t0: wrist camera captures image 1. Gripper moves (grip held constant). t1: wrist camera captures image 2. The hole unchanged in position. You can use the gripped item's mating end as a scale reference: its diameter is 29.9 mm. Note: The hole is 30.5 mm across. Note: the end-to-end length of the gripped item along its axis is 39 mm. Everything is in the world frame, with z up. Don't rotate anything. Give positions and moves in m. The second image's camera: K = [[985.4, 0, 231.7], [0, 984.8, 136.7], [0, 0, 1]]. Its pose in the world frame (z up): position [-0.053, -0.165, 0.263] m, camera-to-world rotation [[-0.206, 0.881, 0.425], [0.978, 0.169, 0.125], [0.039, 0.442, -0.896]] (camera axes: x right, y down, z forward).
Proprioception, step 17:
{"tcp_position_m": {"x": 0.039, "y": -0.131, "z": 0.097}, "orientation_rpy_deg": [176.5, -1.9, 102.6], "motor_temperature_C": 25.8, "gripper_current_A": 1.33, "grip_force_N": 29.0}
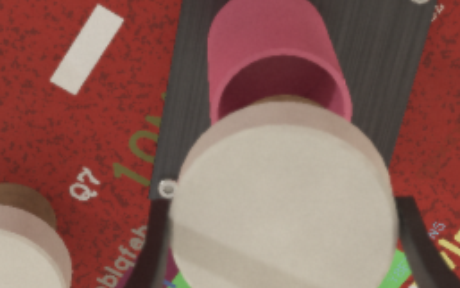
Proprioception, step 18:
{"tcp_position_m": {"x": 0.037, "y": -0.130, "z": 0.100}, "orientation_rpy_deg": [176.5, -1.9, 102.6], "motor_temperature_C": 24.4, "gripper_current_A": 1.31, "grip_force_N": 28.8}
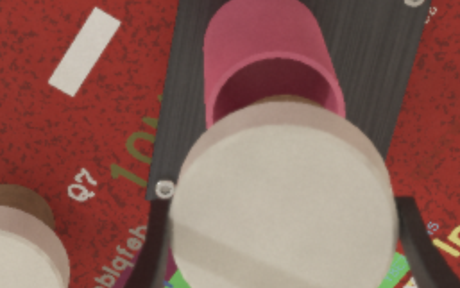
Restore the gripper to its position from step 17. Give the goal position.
{"x": 0.039, "y": -0.131, "z": 0.097}
